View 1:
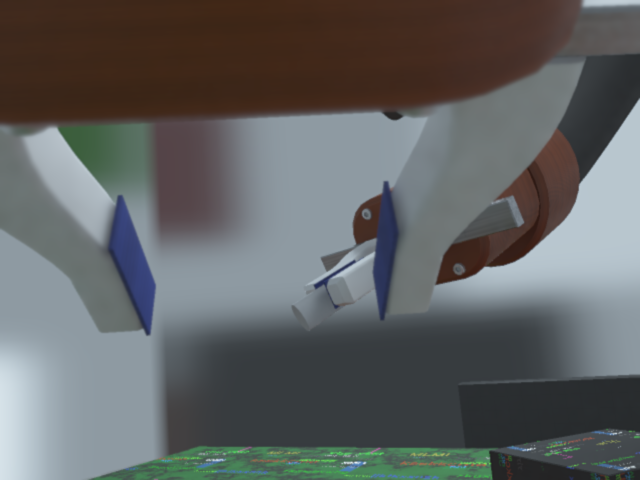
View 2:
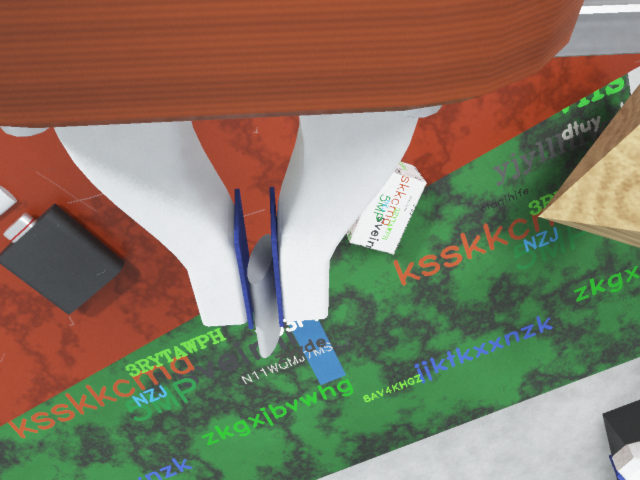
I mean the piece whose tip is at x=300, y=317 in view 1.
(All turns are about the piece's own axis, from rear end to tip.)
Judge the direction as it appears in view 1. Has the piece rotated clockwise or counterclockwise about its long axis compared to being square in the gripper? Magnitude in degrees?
Counterclockwise, 15 deg
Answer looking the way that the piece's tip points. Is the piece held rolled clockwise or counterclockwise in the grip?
Clockwise
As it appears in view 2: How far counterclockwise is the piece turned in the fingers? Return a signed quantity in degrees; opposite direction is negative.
-15
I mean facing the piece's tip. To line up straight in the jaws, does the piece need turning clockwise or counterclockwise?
Clockwise
